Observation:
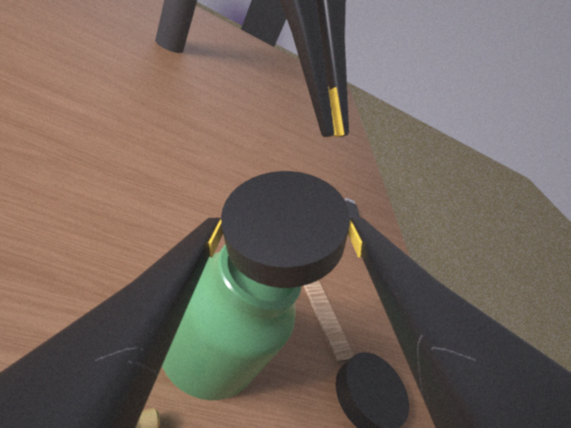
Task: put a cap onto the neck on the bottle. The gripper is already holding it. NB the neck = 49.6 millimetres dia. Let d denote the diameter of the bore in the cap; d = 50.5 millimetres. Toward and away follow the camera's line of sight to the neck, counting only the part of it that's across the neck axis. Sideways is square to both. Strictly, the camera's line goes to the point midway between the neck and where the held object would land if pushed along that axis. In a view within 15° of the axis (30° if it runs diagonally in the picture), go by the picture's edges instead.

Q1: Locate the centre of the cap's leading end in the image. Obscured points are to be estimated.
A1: (285, 235)
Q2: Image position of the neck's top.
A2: (262, 269)
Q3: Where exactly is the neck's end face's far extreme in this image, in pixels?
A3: (277, 245)
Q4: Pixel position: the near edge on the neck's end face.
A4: (243, 297)
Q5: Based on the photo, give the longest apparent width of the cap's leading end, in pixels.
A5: 119 px
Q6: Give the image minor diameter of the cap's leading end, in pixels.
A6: 94 px
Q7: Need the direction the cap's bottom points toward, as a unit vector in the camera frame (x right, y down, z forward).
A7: [0.00, 0.67, 0.74]
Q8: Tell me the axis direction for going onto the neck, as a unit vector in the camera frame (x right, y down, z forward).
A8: [-0.44, 0.70, 0.57]
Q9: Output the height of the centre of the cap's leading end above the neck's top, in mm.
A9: 37.1 mm
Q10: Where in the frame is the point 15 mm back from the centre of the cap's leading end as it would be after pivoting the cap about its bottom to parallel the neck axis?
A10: (300, 213)
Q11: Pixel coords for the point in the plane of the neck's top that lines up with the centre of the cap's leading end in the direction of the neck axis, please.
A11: (254, 283)
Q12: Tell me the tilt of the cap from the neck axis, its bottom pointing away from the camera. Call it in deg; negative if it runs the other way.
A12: 19
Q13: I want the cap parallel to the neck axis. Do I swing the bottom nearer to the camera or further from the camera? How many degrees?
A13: Nearer, 19°
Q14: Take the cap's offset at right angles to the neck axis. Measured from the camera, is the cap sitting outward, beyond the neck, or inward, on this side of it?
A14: Inward
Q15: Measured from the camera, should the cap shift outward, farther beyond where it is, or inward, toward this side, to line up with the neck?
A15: Outward
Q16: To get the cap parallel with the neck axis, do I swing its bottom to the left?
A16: Yes
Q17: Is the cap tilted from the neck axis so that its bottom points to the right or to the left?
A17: Right
